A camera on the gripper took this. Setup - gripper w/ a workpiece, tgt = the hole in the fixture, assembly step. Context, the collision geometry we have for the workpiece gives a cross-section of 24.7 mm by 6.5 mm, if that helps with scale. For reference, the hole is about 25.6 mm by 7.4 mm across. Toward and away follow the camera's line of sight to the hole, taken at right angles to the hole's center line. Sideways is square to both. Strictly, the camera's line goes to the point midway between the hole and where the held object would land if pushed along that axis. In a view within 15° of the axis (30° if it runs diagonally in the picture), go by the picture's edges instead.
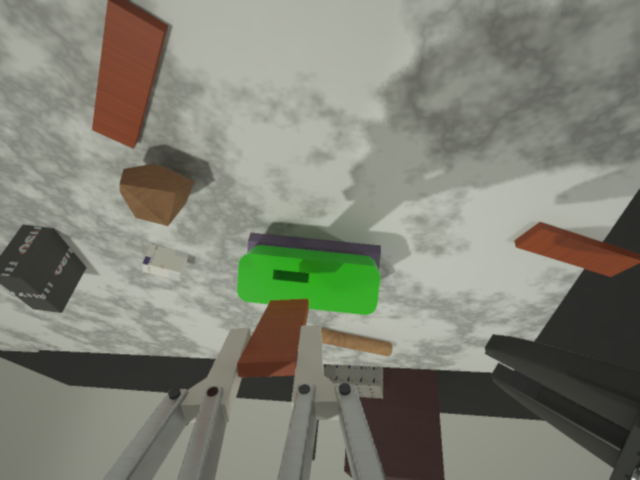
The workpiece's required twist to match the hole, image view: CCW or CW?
CW
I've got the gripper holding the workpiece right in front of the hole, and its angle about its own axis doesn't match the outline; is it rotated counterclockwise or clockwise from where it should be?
It's rotated 9° counterclockwise from where it should be.
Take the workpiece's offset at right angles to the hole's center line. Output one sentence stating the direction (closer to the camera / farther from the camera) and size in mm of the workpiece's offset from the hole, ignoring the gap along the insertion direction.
The workpiece is 9.4 mm farther from the camera.
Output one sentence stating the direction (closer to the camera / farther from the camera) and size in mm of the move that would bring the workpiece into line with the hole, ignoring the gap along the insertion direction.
Move it 9.4 mm closer to the camera.
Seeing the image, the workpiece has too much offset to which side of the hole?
The right
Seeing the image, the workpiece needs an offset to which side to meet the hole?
The left
